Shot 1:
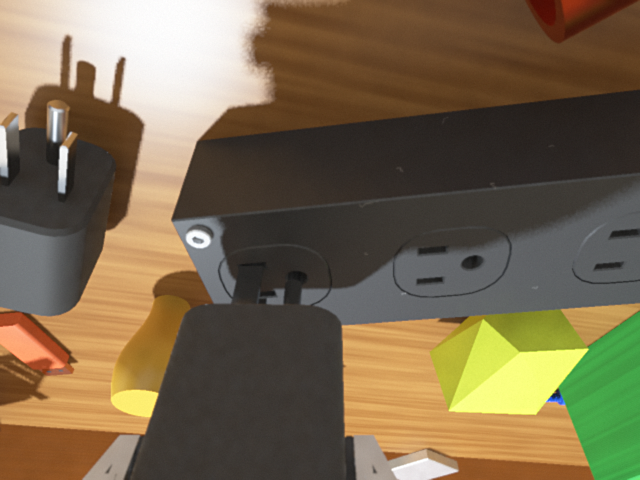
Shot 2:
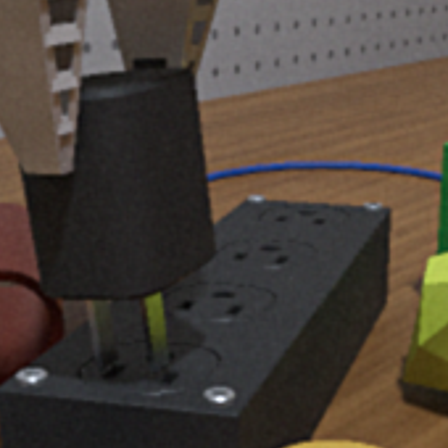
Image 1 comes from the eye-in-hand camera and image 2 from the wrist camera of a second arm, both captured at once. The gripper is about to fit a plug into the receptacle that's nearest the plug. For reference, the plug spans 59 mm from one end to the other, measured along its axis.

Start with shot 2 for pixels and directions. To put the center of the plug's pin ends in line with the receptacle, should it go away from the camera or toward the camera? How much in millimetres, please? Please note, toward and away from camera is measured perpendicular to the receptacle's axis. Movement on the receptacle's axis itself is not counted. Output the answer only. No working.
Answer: 0 mm
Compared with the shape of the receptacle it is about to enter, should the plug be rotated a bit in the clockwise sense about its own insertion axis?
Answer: No
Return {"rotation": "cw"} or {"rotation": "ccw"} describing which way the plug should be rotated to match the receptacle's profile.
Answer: {"rotation": "ccw"}
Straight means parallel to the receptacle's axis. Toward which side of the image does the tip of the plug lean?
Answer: Right
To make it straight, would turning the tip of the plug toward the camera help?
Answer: No
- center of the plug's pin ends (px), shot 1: (272, 283)
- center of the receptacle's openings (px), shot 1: (276, 280)
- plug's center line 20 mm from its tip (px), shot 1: (264, 343)
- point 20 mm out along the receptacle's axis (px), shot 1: (270, 342)
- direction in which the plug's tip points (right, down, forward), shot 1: [0.02, -0.65, 0.76]
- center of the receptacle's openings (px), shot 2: (150, 365)
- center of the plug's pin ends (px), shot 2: (145, 358)
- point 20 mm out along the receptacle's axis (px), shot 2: (146, 277)
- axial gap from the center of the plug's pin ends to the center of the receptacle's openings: 2 mm
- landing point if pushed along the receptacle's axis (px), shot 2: (145, 366)
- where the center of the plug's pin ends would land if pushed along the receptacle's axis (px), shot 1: (272, 278)
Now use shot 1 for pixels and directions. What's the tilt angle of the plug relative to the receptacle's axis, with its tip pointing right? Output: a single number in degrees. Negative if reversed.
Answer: 2.0
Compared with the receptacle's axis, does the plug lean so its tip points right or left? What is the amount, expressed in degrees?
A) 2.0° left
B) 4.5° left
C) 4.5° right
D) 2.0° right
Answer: D
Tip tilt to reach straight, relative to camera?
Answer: 5.6° toward the camera.
